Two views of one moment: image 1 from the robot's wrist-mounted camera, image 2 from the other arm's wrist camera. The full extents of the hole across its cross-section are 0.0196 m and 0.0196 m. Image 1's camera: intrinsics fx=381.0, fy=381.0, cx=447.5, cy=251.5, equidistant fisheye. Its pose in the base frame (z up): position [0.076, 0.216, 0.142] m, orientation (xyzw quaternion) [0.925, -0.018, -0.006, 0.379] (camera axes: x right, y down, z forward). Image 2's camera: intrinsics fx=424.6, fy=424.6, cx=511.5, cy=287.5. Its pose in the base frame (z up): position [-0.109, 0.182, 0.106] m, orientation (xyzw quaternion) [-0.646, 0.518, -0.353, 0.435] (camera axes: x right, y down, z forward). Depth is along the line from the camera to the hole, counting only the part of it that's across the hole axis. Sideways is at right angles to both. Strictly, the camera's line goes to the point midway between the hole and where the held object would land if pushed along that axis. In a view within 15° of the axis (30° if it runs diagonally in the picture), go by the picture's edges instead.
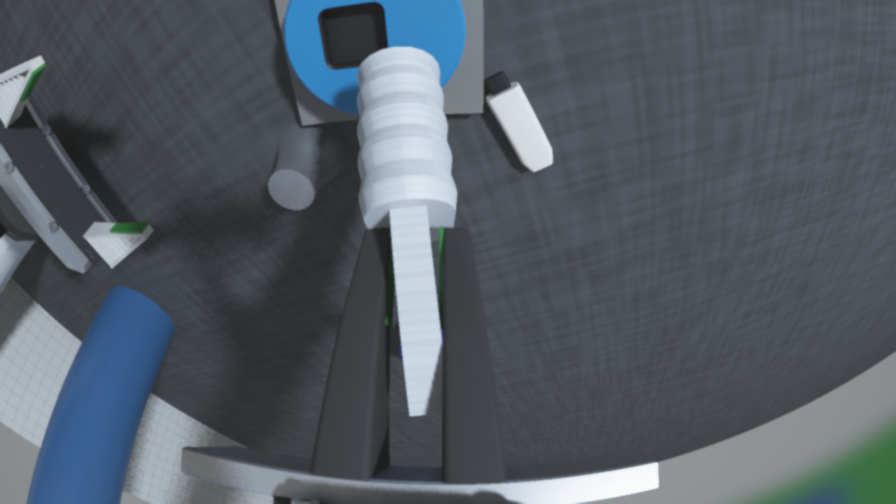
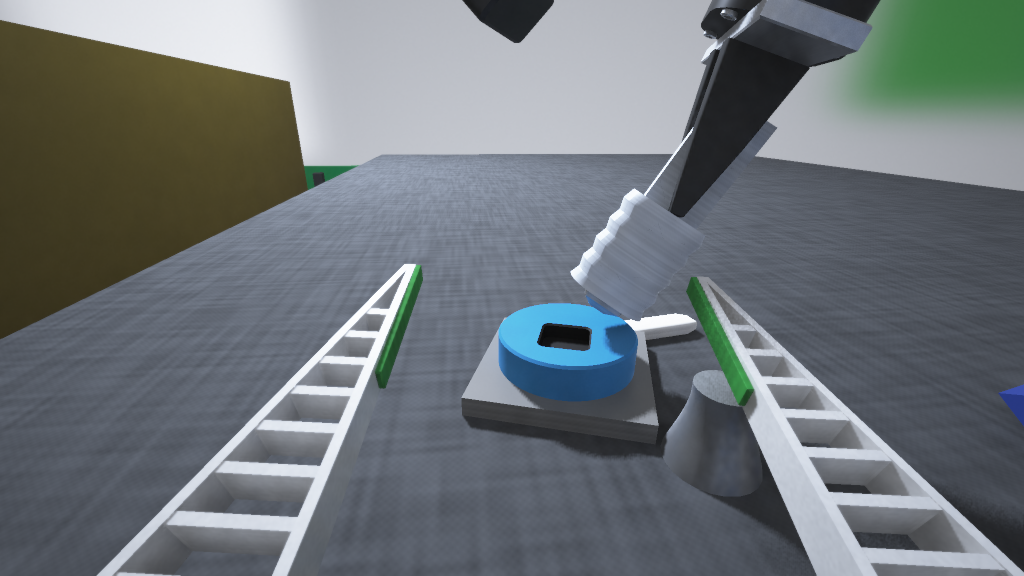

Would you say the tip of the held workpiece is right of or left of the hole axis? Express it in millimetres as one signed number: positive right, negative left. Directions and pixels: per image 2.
12.1
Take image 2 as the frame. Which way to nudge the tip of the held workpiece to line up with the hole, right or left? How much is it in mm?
left, 12.1 mm
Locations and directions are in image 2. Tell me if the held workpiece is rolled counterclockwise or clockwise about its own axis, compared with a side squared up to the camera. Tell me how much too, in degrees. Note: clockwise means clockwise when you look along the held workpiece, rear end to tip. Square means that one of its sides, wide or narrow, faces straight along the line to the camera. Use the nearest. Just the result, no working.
counterclockwise, 8.7°
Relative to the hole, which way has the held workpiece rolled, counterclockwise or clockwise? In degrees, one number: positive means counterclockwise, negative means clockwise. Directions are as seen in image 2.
-2.2
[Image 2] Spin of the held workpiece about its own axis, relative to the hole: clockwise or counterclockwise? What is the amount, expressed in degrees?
clockwise, 2.2°
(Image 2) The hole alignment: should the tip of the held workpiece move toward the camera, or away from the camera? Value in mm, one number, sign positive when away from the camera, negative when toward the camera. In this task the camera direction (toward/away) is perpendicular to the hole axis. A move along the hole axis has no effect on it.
-13.7
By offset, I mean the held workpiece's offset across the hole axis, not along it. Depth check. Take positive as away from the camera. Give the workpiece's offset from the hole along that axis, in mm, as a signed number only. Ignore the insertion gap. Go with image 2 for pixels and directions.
+13.7
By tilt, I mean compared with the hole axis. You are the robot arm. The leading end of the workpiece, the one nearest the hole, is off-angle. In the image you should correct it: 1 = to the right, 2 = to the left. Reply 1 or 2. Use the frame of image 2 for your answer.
1
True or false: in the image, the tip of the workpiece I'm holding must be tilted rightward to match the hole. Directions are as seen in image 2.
True
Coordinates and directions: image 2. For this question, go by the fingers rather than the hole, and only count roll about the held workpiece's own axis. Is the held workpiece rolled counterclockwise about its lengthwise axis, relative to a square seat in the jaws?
no
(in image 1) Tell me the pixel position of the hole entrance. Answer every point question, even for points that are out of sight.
(353, 36)
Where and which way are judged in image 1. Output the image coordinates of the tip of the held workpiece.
(399, 74)
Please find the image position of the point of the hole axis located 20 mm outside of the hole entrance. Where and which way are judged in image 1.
(337, 52)
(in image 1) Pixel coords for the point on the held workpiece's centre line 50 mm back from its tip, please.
(412, 232)
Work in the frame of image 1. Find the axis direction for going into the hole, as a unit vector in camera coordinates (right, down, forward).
[0.00, -0.70, 0.71]
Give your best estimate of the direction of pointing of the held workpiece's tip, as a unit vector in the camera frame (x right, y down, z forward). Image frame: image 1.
[-0.12, -0.96, 0.26]
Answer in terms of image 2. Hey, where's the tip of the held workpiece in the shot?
(596, 306)
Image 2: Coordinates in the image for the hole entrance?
(565, 336)
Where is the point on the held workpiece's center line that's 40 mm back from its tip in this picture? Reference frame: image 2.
(655, 229)
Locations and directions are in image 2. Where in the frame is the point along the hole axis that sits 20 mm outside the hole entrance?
(567, 291)
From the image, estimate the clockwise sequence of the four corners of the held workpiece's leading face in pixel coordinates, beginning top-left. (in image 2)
(590, 299), (603, 309), (603, 314), (589, 304)
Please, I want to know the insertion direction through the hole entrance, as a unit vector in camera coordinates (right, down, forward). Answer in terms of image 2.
[-0.01, 0.93, 0.37]
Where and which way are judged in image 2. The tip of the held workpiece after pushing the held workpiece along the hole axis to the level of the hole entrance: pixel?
(595, 323)
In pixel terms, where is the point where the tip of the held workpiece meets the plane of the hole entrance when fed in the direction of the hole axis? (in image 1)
(401, 66)
